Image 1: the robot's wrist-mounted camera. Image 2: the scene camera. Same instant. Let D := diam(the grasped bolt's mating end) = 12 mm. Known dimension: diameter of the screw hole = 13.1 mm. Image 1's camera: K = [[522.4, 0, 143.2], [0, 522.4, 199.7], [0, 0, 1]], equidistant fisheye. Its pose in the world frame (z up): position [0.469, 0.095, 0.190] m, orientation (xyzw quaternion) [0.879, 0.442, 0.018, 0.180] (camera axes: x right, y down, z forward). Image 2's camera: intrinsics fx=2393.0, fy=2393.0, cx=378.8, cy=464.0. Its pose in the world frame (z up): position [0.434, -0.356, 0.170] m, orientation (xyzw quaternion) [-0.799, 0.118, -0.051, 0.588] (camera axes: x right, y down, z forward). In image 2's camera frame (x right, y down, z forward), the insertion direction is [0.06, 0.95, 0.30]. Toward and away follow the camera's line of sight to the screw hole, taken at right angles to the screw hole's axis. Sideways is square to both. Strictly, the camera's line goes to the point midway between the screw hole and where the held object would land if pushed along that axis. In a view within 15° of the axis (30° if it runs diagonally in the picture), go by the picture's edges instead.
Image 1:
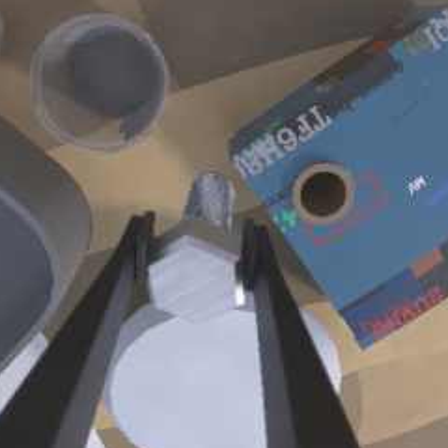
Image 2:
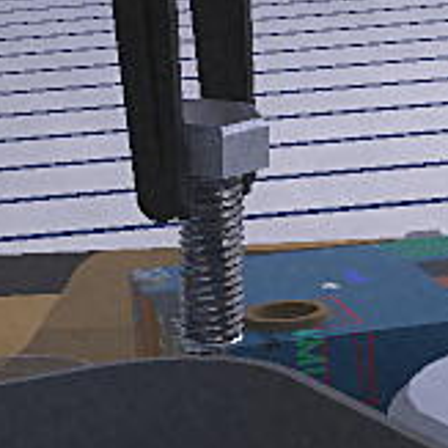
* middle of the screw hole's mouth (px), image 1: [323, 194]
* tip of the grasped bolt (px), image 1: [212, 191]
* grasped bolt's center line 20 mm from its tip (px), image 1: [204, 228]
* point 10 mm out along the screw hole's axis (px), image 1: [331, 207]
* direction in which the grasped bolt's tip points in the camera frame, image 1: [0.20, -0.44, 0.88]
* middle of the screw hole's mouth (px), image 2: [285, 310]
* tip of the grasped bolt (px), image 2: [211, 337]
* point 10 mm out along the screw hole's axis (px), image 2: [282, 260]
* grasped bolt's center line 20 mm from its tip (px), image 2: [211, 235]
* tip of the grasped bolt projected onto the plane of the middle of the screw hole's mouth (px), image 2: [212, 350]
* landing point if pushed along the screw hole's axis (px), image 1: [212, 188]
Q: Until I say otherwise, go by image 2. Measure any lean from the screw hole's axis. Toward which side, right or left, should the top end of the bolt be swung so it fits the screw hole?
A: left
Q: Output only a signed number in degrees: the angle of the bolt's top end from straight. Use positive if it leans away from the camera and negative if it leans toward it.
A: -7
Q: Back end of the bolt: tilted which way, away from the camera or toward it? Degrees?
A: Toward the camera, 7°
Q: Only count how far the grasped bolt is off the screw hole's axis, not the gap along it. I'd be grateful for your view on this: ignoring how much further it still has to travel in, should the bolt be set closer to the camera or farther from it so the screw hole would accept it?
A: farther
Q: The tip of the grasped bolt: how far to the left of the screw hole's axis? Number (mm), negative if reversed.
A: 14.4
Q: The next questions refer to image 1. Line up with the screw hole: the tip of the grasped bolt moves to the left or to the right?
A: right
